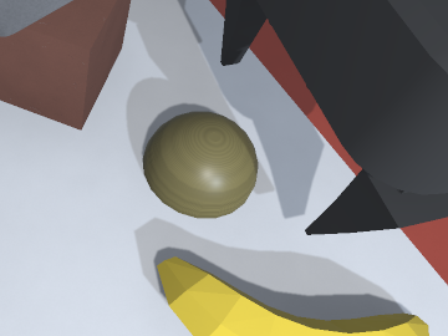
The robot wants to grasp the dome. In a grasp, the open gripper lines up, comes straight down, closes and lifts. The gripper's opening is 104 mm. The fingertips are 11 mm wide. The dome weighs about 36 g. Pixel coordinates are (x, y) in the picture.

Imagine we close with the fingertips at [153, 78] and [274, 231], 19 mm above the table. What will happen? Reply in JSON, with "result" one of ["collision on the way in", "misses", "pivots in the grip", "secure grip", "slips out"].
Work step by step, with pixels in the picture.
Way in: clear.
The fingers overlap it by 11 mm from their tips.
They meet a corner or a slope.
That's too steep for friction to hold.
Answer: {"result": "slips out"}
